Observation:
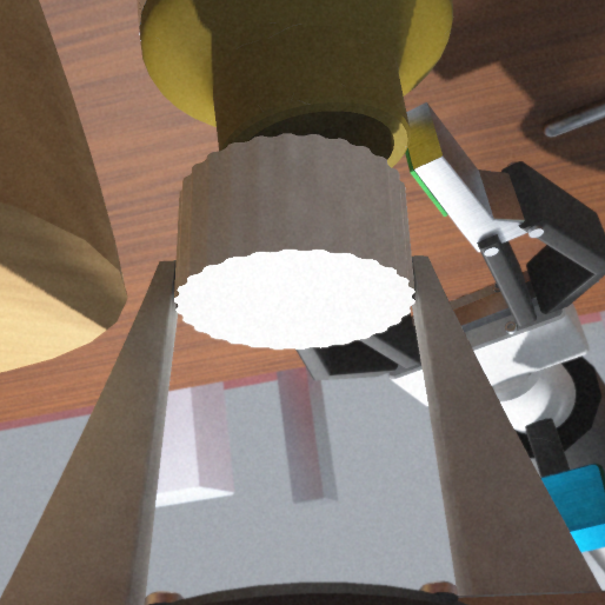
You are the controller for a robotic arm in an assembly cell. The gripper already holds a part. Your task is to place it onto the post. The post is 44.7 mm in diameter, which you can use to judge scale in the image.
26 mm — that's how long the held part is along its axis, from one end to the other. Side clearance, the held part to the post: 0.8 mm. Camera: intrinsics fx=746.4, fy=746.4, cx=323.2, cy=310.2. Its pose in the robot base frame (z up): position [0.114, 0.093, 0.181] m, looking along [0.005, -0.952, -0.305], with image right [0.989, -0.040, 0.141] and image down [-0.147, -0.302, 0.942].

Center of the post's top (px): [316, 156]
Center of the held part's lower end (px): [293, 202]
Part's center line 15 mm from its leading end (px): [294, 262]
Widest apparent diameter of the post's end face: 185 px
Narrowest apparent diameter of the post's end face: 93 px
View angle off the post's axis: 61 degrees
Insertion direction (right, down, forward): [-0.14, -0.94, 0.30]
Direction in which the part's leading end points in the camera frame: [-0.04, -0.91, 0.40]
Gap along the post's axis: 12.2 mm
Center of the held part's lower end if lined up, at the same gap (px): [324, 203]
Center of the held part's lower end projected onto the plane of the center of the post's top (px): [286, 155]
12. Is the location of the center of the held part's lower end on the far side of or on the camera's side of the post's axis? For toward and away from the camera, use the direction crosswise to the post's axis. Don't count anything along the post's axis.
Camera's side
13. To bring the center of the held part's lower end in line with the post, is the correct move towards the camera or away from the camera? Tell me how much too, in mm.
2.4 mm away
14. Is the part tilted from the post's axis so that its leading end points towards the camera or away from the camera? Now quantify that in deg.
6 degrees away
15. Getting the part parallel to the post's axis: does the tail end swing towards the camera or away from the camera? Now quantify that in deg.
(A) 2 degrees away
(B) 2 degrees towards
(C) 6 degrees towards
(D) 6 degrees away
D
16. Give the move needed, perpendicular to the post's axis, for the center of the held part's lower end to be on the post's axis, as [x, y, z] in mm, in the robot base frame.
[6.9, -2.4, 0.0]
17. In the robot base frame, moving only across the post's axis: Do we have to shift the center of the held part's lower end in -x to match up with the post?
No
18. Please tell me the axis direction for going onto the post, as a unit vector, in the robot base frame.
[0.00, 0.00, -1.00]
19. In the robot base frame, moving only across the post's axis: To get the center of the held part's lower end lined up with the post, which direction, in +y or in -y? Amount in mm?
2.4 mm -y
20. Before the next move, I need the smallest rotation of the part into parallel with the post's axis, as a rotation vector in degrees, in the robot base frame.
[6, 6, 0]
